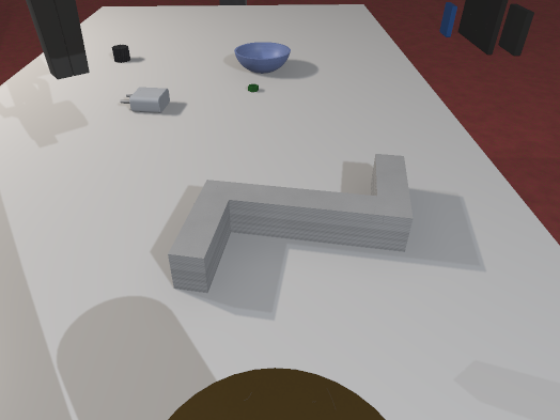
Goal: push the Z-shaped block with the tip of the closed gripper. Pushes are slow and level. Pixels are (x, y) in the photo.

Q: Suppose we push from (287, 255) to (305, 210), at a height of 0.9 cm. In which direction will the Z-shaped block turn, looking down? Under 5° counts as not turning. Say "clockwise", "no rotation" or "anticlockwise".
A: no rotation

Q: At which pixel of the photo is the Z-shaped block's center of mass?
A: (302, 214)

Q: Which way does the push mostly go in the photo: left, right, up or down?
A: up
